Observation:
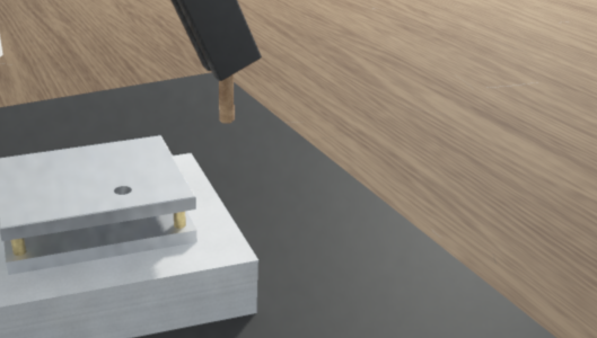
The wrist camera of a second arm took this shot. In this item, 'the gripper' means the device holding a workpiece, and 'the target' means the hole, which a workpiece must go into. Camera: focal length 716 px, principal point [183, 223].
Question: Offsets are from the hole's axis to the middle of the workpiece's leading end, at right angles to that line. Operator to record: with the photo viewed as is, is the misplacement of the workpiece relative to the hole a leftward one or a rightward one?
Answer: Rightward

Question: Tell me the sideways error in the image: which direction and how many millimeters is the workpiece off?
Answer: Right, 41.7 mm

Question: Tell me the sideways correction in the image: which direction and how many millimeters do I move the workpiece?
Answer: Left, 41.7 mm

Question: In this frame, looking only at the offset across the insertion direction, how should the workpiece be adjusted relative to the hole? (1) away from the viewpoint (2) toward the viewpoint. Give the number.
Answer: 2

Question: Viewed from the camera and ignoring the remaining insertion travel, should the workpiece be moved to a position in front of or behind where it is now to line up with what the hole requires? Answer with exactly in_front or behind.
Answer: in_front

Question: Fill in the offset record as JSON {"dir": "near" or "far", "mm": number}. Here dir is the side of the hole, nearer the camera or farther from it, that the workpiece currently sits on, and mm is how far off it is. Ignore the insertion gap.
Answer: {"dir": "far", "mm": 14.3}
